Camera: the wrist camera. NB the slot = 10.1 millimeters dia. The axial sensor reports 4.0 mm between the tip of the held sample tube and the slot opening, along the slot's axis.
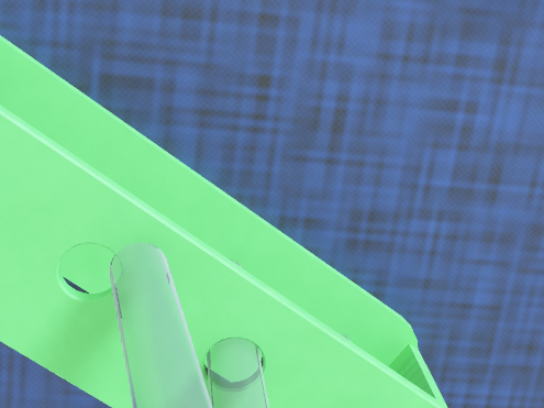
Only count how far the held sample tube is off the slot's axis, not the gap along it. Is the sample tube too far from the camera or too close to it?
Too close to the camera, by 4.1 mm.
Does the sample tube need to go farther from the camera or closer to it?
Farther from the camera, by 4.1 mm.
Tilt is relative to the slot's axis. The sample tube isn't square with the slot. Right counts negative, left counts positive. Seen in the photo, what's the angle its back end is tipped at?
-9°
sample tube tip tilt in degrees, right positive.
-9
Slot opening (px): [89, 272]
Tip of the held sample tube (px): [137, 266]
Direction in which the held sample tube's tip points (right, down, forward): [-0.24, -0.33, 0.92]
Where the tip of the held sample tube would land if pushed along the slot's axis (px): [138, 254]
